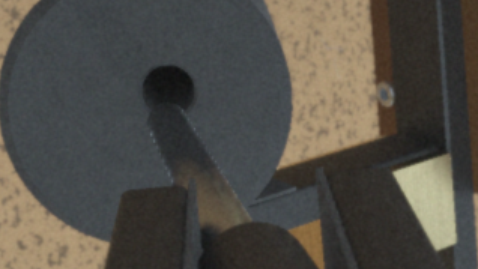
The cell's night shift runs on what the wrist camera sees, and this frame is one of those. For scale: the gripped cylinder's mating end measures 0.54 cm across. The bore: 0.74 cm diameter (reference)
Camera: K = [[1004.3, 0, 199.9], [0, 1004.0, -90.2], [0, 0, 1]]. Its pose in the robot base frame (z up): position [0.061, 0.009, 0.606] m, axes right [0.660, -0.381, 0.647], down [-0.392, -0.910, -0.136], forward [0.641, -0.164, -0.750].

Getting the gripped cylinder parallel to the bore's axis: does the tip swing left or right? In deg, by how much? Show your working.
Tip at (167, 122)
30 mm back along its center line: (207, 197)
If it were straight, that would be at (155, 203)
The difference has a component of 51.5 px right
At about 9.6 px/mm, that's 51.5 / 9.6 = 5.4 mm
Its tail end leans asin(5.4 / 30) = 10° that way, so its tip points left
So: right, 10°
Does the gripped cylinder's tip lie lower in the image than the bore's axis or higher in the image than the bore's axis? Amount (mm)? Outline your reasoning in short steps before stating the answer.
Tip at (167, 122), bore at (168, 91)
Gap along the axis ≈ 5.9 mm
Pushed straight in, it lands at (168, 110)
Its miss has a component of 18.7 px down in the image
Scale that way ≈ 7.05 px/mm
Offset = 18.7 / 7.05 = 2.7 mm
So: lower, 2.7 mm
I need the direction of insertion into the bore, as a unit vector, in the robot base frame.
[0.67, -0.10, -0.73]
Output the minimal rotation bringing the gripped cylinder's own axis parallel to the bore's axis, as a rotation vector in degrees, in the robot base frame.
[-3, -10, -1]
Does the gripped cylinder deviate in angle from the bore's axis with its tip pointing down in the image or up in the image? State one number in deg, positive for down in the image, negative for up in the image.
1
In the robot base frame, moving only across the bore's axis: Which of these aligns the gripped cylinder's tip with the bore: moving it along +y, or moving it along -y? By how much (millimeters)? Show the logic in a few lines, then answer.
Move right ≈ -0.1 mm, along [0.66, -0.38, 0.65]
Move down in the image ≈ -2.6 mm, along [-0.35, -0.92, -0.19]
y: -0.1 × -0.38 + -2.6 × -0.92 = 2.4 mm
So: +y, 2.4 mm
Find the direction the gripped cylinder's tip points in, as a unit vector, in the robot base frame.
[0.54, -0.05, -0.84]
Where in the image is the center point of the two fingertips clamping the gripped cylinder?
(260, 231)
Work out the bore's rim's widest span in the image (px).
53 px
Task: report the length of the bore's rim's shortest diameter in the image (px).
52 px
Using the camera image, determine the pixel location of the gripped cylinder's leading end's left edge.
(147, 123)
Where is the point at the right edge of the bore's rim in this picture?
(194, 91)
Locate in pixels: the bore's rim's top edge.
(168, 65)
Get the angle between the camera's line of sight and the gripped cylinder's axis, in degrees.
17°
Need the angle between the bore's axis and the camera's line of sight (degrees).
14°
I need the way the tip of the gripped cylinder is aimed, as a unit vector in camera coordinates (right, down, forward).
[-0.17, -0.05, 0.98]
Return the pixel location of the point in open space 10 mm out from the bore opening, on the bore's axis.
(165, 111)
